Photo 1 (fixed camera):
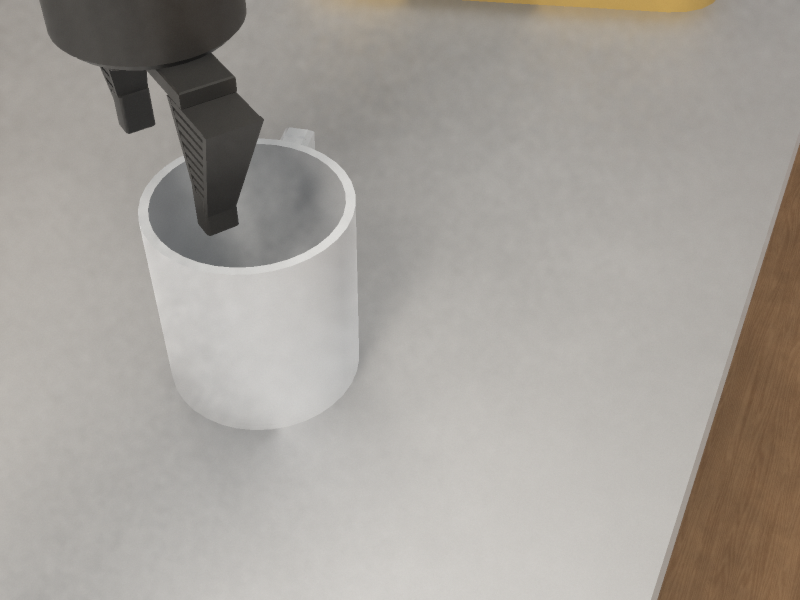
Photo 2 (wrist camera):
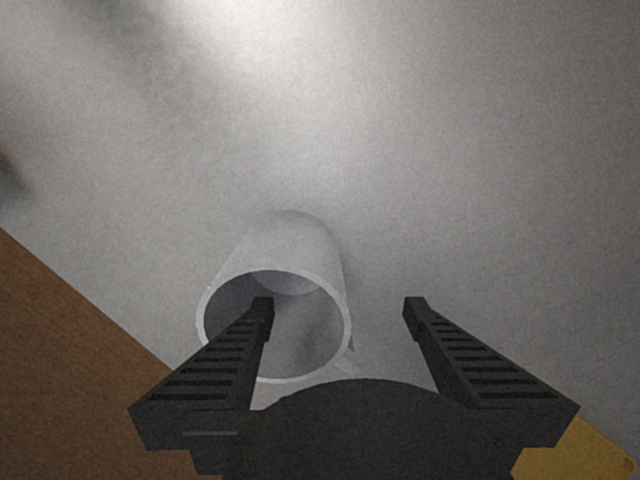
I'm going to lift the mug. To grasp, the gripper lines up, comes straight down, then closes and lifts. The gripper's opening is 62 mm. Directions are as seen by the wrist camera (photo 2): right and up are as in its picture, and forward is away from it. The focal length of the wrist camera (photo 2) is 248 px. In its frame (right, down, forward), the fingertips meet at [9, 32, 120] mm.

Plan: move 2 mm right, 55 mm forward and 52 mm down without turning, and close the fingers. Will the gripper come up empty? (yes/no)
yes

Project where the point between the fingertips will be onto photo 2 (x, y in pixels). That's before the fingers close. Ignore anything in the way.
[336, 359]

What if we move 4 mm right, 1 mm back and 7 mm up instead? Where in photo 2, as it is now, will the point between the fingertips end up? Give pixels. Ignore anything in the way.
[348, 292]

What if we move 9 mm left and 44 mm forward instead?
[320, 288]

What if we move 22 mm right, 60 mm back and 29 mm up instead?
[450, 252]

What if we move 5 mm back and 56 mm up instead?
[339, 188]

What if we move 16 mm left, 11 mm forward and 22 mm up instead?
[306, 259]

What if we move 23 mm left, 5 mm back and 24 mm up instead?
[290, 258]

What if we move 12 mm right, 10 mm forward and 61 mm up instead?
[360, 185]

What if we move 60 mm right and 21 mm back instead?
[493, 320]
